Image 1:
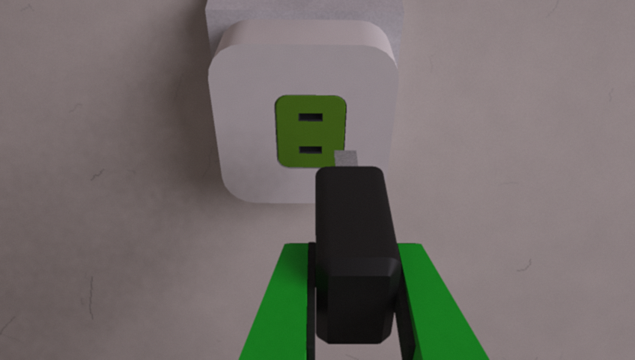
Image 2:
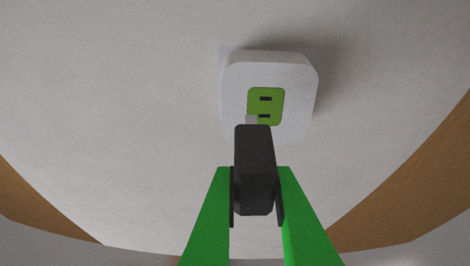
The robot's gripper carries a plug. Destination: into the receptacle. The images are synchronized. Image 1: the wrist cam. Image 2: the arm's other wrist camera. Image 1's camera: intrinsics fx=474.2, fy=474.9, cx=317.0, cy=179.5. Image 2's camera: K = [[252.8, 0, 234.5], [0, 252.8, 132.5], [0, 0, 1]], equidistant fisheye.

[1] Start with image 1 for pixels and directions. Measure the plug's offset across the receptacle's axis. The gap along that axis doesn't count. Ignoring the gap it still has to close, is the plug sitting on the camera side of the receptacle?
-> No
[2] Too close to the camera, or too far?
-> Too far.
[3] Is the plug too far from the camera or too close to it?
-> Too far from the camera, by 0.7 mm.
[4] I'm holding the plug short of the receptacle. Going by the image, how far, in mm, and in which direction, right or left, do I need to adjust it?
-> 10.4 mm, left
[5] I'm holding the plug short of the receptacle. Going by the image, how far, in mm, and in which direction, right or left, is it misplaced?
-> 10.4 mm, right
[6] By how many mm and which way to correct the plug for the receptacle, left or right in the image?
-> 10.4 mm left
